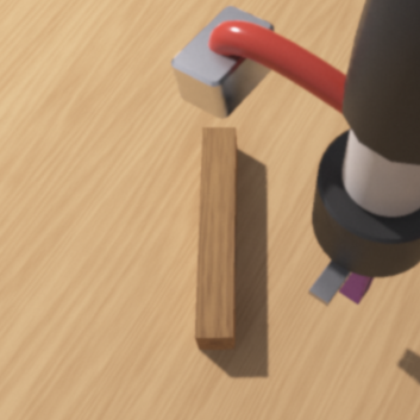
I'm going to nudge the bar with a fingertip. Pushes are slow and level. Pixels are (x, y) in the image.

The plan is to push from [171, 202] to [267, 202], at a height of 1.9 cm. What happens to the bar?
It slides, and turns clockwise by about 40° (seen from above).
